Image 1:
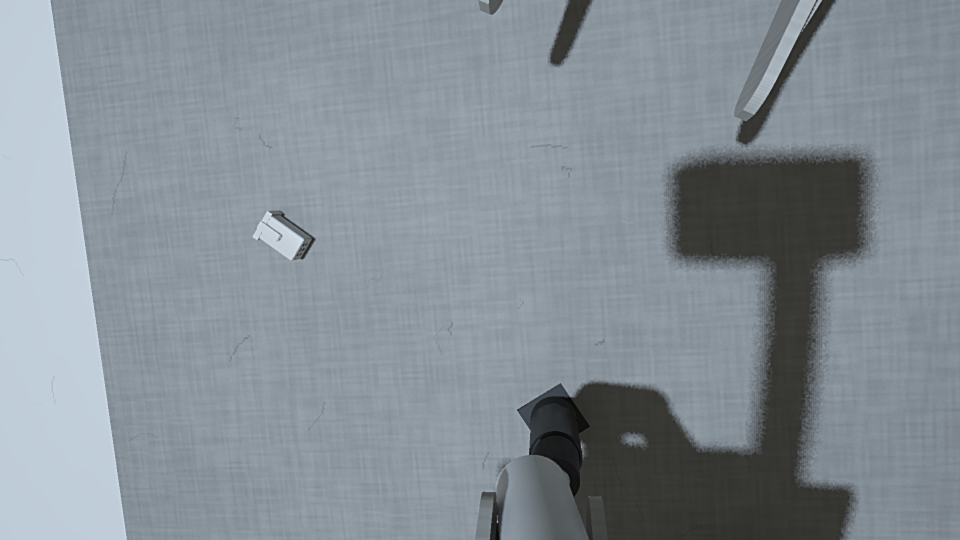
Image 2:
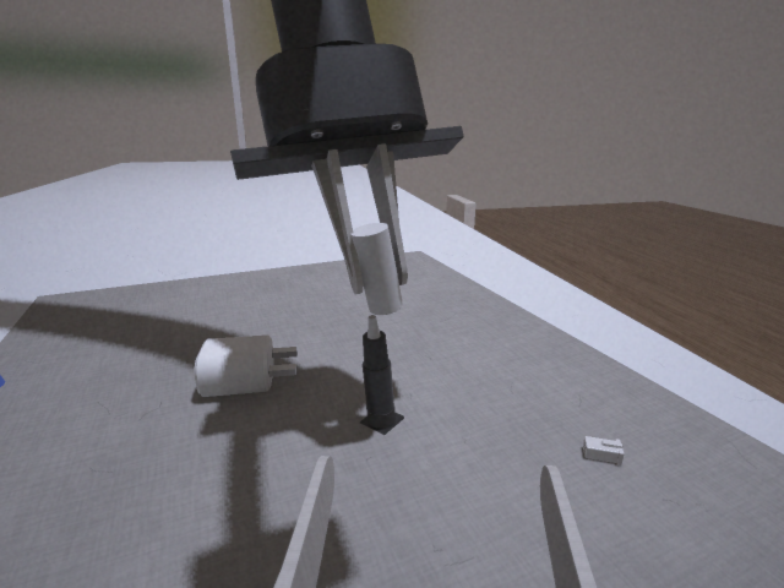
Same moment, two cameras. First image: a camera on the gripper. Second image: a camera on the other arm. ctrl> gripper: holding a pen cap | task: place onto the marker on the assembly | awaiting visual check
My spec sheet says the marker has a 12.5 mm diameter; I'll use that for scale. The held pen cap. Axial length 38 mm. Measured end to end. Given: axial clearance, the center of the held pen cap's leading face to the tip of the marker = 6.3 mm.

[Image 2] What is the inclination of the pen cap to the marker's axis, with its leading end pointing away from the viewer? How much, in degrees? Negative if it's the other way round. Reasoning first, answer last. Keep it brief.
Leading end at (386, 306)
30 mm back along its center line: (373, 246)
If it were straight, that would be at (381, 245)
The difference has a component of 0.0 px toward the viewer
At about 0.79 px/mm, that's 0.0 / 0.79 = 0.0 mm
Its back end leans asin(0.0 / 30) = 0° that way
So: 0
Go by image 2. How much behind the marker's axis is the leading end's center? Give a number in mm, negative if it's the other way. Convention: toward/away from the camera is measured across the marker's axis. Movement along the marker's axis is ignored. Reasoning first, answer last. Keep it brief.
Image 2: leading end at (386, 306), marker at (372, 316)
Image 1: leading end at (531, 489), marker at (557, 499)
Let g be the gap along the axis, d the offset away from image 2's camera, and s the offset to the right in image 2
s ≈ 6.8 mm
In image 2 it looks 4.1 mm out along the axis: 0.88 g + 0.48 d - 0.01 s = 4.1
In image 1 it looks -2.0 mm out along the axis: 0.4 g + 0.87 d - 0.29 s = -2.0
Solving: g = 6.3 mm, d = -2.9 mm
So: -2.9
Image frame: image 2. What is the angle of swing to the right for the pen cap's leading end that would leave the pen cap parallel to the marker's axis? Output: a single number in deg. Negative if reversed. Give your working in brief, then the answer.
Leading end at (386, 306)
30 mm back along its center line: (373, 246)
If it were straight, that would be at (381, 245)
The difference has a component of 8.4 px to the left
At about 2.31 px/mm, that's 8.4 / 2.31 = 3.6 mm
Its back end leans asin(3.6 / 30) = 7° that way, so its leading end points to the right
So: -7
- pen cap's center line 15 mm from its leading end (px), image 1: (539, 523)
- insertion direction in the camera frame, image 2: [0.06, 0.90, 0.44]
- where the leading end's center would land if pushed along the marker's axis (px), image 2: (386, 318)
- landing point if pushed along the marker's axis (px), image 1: (532, 478)
